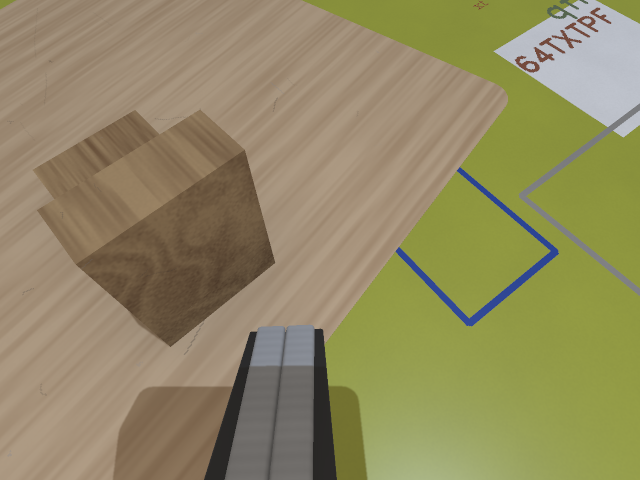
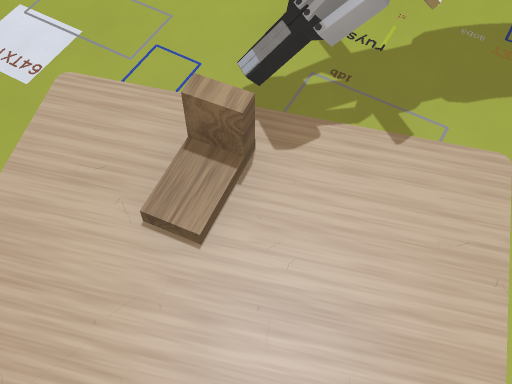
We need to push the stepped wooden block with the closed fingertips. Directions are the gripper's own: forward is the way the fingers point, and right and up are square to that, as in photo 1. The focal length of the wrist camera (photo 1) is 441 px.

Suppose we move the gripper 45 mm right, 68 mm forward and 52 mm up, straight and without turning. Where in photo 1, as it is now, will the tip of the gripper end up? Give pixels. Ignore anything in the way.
(426, 93)

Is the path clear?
Yes.

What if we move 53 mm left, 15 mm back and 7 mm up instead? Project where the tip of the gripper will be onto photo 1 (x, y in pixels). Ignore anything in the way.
(17, 387)

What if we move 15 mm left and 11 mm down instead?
(232, 398)

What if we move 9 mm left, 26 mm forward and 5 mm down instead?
(266, 316)

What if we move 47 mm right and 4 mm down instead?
(488, 364)

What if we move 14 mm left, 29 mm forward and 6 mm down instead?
(249, 317)
